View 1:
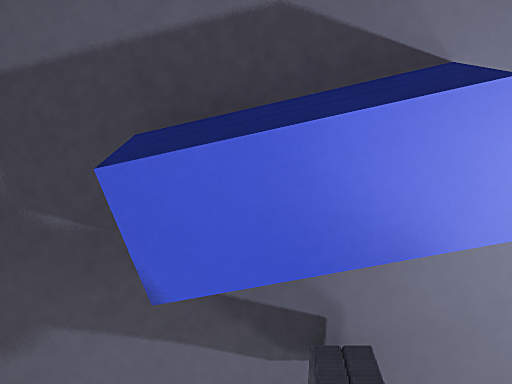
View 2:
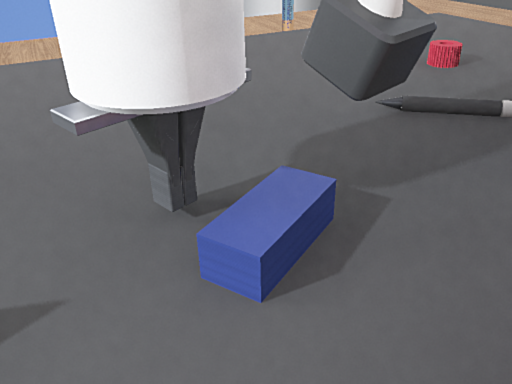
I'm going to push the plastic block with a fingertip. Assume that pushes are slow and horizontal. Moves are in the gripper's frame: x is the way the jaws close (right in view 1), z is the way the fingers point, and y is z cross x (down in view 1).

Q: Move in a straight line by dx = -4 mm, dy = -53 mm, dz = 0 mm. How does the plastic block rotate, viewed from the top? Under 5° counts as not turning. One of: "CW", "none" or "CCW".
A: CCW

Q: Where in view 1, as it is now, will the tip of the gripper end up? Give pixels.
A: (340, 185)

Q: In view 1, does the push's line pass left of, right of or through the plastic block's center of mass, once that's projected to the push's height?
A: Right of it
